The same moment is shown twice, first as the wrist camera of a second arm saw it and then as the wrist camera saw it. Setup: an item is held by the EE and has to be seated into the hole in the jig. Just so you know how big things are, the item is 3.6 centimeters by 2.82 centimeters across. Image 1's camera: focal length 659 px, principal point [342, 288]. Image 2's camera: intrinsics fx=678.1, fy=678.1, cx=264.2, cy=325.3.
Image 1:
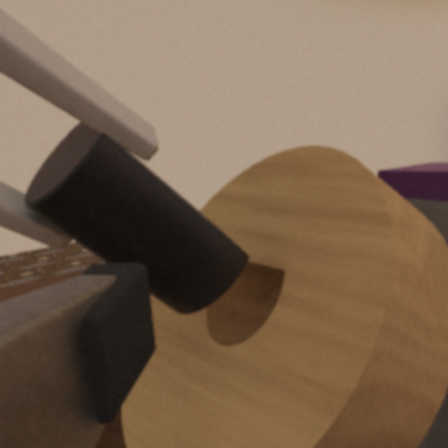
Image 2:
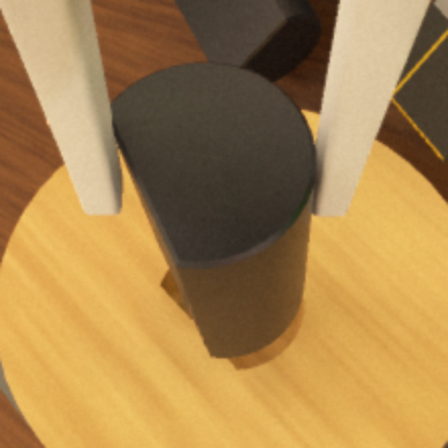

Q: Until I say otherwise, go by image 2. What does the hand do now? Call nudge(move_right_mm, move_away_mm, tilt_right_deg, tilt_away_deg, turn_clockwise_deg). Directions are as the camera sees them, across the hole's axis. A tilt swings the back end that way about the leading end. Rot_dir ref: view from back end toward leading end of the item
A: nudge(1.5, 2.5, 5, 9, -16)
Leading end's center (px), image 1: [213, 267]
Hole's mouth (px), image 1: [243, 292]
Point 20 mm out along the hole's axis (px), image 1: [195, 267]
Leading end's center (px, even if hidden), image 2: [225, 282]
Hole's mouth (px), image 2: [231, 302]
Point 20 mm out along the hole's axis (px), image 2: [233, 259]
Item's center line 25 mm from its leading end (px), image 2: [215, 236]
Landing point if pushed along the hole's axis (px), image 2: [224, 310]
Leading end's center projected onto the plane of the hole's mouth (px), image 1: [245, 284]
